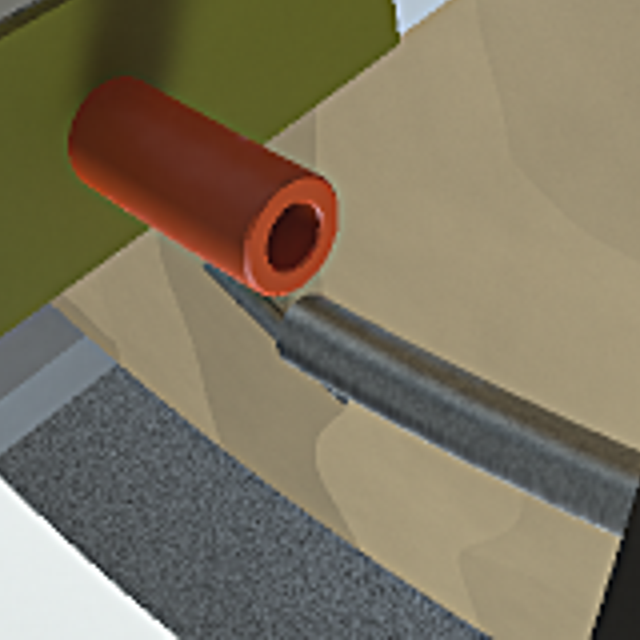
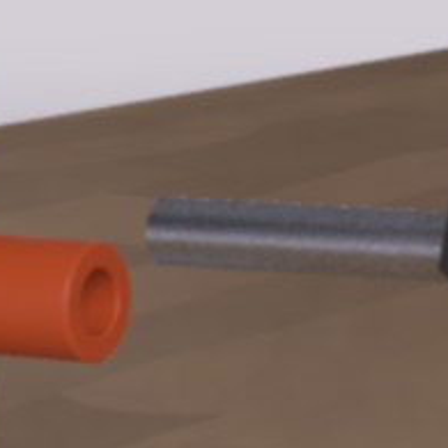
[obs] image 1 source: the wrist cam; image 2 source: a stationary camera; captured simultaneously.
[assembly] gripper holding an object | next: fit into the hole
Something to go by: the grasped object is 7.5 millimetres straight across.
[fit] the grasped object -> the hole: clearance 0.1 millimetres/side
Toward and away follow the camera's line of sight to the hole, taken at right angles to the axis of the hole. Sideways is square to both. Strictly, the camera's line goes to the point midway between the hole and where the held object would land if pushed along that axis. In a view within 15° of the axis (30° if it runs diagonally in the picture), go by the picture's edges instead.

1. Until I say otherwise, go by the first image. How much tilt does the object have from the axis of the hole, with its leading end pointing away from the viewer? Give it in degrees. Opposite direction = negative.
0
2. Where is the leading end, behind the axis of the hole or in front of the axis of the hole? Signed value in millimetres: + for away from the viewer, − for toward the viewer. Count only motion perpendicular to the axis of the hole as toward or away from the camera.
-4.2
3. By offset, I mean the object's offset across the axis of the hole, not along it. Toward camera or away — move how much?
4.2 mm away from the camera.
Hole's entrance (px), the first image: (295, 237)
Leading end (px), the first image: (304, 328)
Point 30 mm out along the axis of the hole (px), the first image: (540, 359)
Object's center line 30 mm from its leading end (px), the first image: (574, 469)
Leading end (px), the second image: (163, 231)
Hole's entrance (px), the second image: (99, 302)
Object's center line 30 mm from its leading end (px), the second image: (411, 245)
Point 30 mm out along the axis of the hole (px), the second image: (338, 320)
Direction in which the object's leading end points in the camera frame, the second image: [-0.84, -0.08, 0.53]
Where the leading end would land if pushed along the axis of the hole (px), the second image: (93, 227)
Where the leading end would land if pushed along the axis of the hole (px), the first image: (236, 289)
